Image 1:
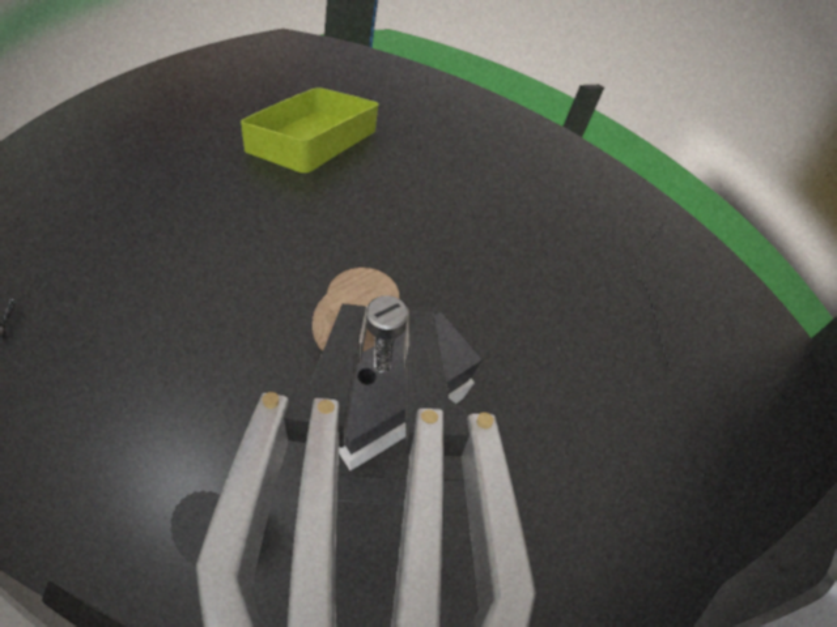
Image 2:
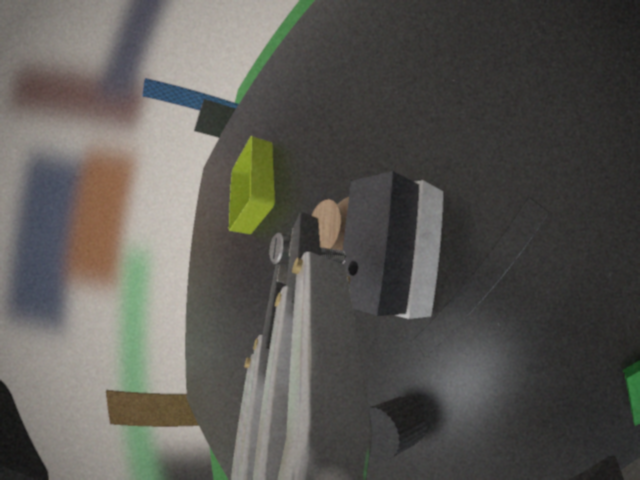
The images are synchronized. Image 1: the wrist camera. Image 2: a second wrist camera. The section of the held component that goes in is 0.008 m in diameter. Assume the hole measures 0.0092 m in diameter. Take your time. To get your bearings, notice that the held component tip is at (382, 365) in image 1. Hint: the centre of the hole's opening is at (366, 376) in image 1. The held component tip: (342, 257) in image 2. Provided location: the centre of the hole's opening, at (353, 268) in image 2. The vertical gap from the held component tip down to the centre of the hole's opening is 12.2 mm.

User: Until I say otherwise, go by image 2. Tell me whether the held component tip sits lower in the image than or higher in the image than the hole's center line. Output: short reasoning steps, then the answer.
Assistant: Tip at (342, 257), hole at (353, 268)
Gap along the axis ≈ 12.2 mm
Pushed straight in, it lands at (358, 259)
Its miss has a component of 9.1 px up in the image
Scale that way ≈ 1.7 px/mm
Offset = 9.1 / 1.7 = 5.4 mm
Final answer: higher
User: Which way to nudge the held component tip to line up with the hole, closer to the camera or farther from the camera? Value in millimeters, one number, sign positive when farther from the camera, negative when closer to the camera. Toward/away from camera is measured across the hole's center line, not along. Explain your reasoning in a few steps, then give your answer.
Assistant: Image 2: tip at (342, 257), hole at (353, 268)
Image 1: tip at (382, 365), hole at (366, 376)
Let g be the gap along the axis, d the offset away from image 2's camera, and s the offset downward in image 2
s ≈ -5.4 mm
In image 2 it looks 6.7 mm out along the axis: 0.75 g + 0.66 d + 0.01 s = 6.7
In image 1 it looks 6.4 mm across the axis (right is positive): -0.59 d - 0.81 s = 6.4
Solving: g = 12.0 mm, d = -3.4 mm
Final answer: +3.4
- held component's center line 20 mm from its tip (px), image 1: (384, 341)
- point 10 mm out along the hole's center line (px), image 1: (367, 366)
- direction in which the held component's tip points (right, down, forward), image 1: [-0.13, 0.61, 0.78]
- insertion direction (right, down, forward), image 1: [-0.16, 0.58, 0.80]
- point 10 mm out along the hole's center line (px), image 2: (340, 266)
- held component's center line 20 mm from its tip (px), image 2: (311, 253)
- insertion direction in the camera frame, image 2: [0.82, 0.15, 0.56]
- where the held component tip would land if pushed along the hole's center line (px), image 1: (380, 377)
